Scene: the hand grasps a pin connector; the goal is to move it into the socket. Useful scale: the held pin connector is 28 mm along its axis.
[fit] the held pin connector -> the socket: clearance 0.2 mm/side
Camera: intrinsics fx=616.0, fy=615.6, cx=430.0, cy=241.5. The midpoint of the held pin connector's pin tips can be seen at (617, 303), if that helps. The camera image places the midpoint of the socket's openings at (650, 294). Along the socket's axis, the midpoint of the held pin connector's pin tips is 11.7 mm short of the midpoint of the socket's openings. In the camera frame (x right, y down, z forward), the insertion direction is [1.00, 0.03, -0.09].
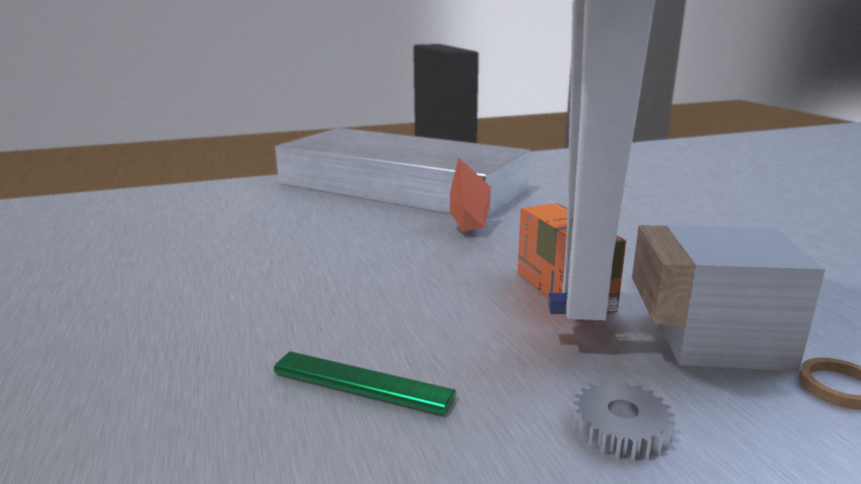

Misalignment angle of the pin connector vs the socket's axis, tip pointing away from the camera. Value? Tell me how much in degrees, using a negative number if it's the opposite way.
+1

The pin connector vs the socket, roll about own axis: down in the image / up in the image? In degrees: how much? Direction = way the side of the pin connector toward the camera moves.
Can't tell exactly from this view: somewhere between 32 deg up and 2 deg down. A closer look or another angle would help.

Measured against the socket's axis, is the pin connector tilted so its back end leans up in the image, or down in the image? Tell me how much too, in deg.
2 deg down

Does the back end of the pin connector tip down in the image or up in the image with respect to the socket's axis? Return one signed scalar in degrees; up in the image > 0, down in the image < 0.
-2

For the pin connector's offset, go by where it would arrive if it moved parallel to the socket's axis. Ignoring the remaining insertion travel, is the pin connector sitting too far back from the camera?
Yes.

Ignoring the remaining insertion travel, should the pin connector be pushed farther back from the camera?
No.

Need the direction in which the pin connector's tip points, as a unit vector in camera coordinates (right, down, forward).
[1.00, 0.00, -0.07]

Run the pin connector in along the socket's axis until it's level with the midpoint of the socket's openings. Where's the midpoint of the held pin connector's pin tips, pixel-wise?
(645, 304)

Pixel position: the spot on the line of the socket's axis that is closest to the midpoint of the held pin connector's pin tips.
(620, 293)

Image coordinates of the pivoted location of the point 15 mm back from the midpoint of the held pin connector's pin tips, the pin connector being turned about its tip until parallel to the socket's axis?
(580, 302)
